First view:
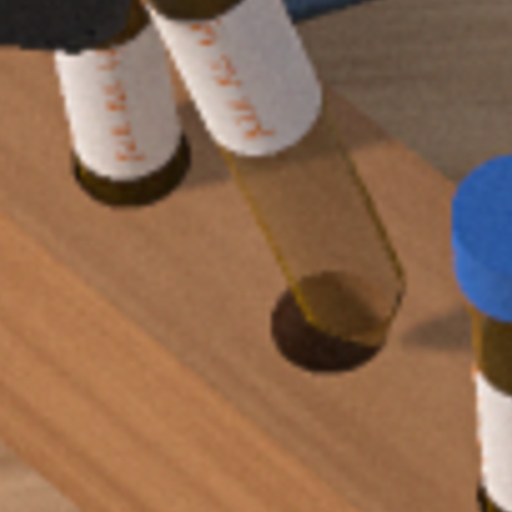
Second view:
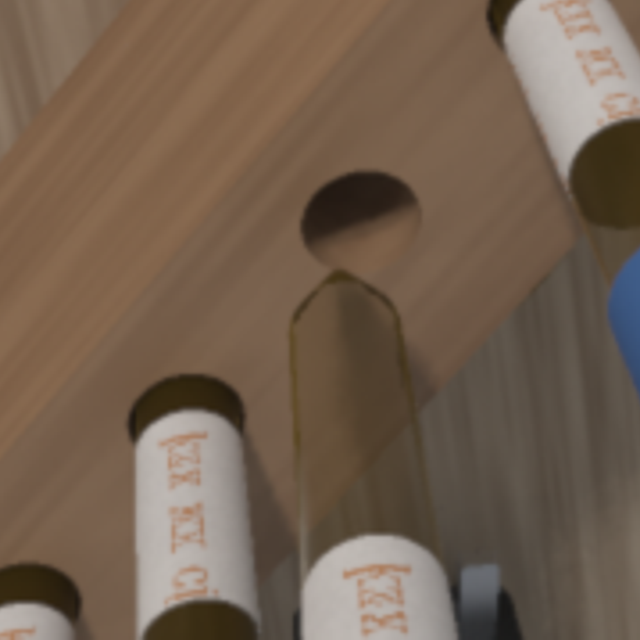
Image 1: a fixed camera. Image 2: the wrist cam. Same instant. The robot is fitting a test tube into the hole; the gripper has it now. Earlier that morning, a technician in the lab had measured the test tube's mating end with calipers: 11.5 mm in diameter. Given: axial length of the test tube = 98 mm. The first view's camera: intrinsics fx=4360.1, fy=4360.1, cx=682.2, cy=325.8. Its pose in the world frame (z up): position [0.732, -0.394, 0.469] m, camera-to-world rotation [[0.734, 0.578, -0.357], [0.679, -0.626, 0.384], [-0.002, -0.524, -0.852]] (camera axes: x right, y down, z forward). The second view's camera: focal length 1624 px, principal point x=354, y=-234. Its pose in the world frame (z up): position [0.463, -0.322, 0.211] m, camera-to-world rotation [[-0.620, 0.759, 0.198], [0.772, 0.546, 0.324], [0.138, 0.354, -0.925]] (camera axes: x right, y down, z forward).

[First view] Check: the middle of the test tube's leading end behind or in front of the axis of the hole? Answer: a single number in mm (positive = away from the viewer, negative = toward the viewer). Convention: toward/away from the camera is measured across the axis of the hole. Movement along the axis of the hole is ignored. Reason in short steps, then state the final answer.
The first view: tip at x=374, y=333, hole at x=330, y=322
The second view: tip at x=339, y=280, hole at x=361, y=222
Let g be the gap along the axis, d the offset away from the first view's camera, and s the offset to the right in the first view
s ≈ 4.5 mm
In the first view it looks -1.8 mm out along the axis: 0.53 g + 0.85 d - 0.01 s = -1.8
In the second view it looks -3.7 mm across the axis (right is positive): 1.0 d + 0.03 s = -3.7
Solving: g = 2.8 mm, d = -3.8 mm
=> -3.8

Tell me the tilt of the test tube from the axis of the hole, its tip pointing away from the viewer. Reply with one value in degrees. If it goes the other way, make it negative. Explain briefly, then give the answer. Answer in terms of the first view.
If it were straight, the test tube would be seen about 32° from end-on
It's seen about 31° from end-on
Its back end leans 32 - 31 = 1° toward the viewer, so its tip points away from the viewer
=> 1

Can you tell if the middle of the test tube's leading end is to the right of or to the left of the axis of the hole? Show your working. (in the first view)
Tip at x=374, y=333, hole at x=330, y=322
Gap along the axis ≈ 2.7 mm
Pushed straight in, it lands at x=375, y=347
Its miss has a component of 41.4 px to the right
Scale that way ≈ 9.25 px/mm
Offset = 41.4 / 9.25 = 4.5 mm
=> right

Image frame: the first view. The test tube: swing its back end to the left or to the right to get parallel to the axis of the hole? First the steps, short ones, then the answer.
Tip at x=374, y=333
50 mm back along its center line: x=259, y=95
If it were straight, that would be at x=342, y=67
The difference has a component of 86.2 px to the left
At about 10.25 px/mm, that's 86.2 / 10.25 = 8.4 mm
Its back end leans asin(8.4 / 50) = 10° that way, so its tip points to the right
=> right
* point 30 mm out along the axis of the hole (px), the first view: x=310, y=169
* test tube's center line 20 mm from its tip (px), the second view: x=351, y=389
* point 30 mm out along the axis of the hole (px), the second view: x=408, y=425
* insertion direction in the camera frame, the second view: [-0.14, -0.35, 0.93]
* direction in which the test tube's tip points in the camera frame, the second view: [-0.07, -0.21, 0.98]
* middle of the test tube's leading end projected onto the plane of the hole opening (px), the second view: x=336, y=264
